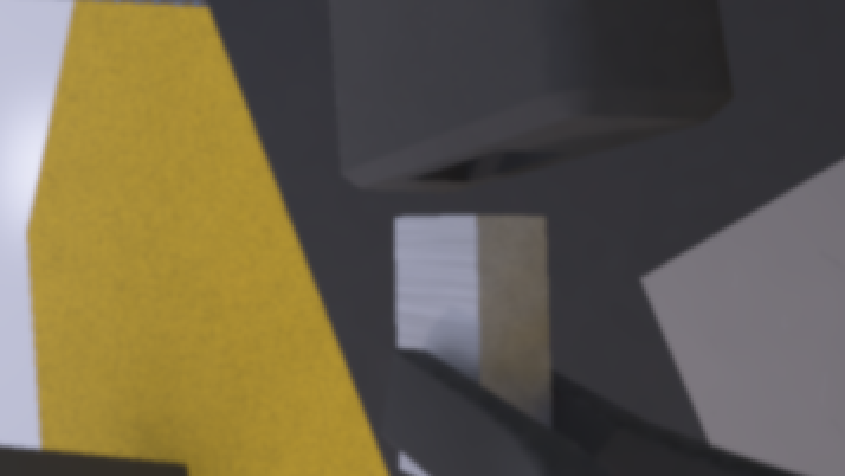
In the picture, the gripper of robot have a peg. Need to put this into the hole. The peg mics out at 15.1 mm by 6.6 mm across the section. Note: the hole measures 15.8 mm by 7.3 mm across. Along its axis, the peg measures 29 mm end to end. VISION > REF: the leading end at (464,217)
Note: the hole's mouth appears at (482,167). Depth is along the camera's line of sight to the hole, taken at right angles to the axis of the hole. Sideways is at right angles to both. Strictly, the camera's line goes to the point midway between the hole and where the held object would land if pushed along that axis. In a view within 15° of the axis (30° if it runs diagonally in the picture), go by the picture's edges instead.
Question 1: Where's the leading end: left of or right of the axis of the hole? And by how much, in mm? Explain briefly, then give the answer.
Leading end at (464,217), hole at (482,167)
Gap along the axis ≈ 5.5 mm
Pushed straight in, it lands at (459,168)
Its miss has a component of 22.6 px left
Scale that way ≈ 11.15 px/mm
Offset = 22.6 / 11.15 = 2.0 mm
So: Left, 2.0 mm

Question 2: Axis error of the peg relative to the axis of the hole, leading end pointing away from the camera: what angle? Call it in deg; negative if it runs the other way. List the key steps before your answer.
If it were straight, the peg would be seen about 81° from end-on
It's seen about 88° from end-on
Its tail end leans 88 - 81 = 7° away from the camera, so its leading end points toward the camera
So: -7

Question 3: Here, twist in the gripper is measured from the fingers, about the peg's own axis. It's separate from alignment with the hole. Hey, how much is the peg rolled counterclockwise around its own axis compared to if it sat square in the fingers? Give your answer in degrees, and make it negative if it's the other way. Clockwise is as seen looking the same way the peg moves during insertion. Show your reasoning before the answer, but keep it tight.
Across its leading end, its midline runs from (432,216) to (496,217)
Square in the fingers, that would run from (432,216) to (496,217)
So it's rolled about 0°
So: 0

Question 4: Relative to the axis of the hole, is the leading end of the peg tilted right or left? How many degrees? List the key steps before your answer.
Leading end at (464,217)
10 mm back along its center line: (466,309)
If it were straight, that would be at (473,309)
The difference has a component of 6.9 px left
At about 11.37 px/mm, that's 6.9 / 11.37 = 0.6 mm
Its tail end leans asin(0.6 / 10) = 3° that way, so its leading end points right
So: Right, 3 deg
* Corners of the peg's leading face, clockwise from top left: (395,217), (476,214), (545,216), (454,218)
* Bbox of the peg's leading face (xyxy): [395, 214, 545, 218]
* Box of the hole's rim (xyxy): [404, 149, 572, 182]
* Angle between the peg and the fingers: 77 deg
